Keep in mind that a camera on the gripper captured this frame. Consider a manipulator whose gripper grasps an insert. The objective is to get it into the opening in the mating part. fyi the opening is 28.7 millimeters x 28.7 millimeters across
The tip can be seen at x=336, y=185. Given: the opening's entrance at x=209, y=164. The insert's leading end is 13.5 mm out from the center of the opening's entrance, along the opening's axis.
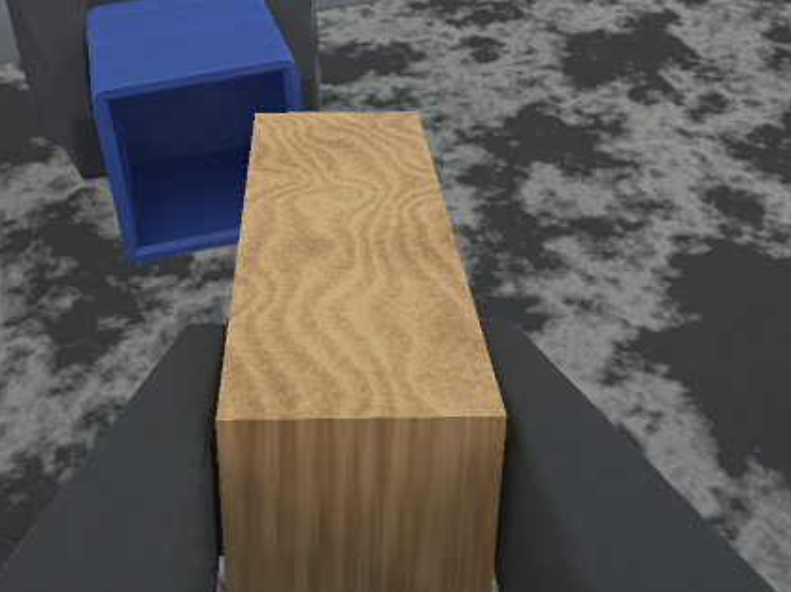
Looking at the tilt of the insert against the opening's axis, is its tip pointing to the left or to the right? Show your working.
Tip at x=336, y=185
50 mm back along its center line: x=349, y=373
If it were straight, that would be at x=437, y=398
The difference has a component of 75.1 px to the left
At about 8.66 px/mm, that's 75.1 / 8.66 = 8.7 mm
Its back end leans asin(8.7 / 50) = 10° that way, so its tip points to the right
Answer: Right

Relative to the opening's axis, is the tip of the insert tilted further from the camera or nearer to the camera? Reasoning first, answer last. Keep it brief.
If it were straight, the insert would be seen about 34° from end-on
It's seen about 25° from end-on
Its back end leans 34 - 25 = 9° nearer to the camera, so its tip points further from the camera
Answer: Further

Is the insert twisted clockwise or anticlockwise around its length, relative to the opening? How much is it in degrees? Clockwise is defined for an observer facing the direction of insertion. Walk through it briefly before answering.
Across its tip, its midline runs from x=257, y=186 to x=414, y=184
Matched to the opening, that would run from x=258, y=192 to x=414, y=178
So it's rolled about 5° clockwise
Answer: 5 degrees clockwise
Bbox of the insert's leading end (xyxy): [255, 111, 417, 255]
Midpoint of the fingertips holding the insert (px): x=348, y=369
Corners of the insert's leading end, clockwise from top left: x=255, y=112, x=417, y=111, x=412, y=253, x=260, y=255
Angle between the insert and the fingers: 0 degrees
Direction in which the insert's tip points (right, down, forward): [-0.02, -0.40, 0.92]
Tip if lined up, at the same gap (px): x=220, y=206
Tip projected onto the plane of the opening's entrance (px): x=317, y=146
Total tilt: 13 degrees
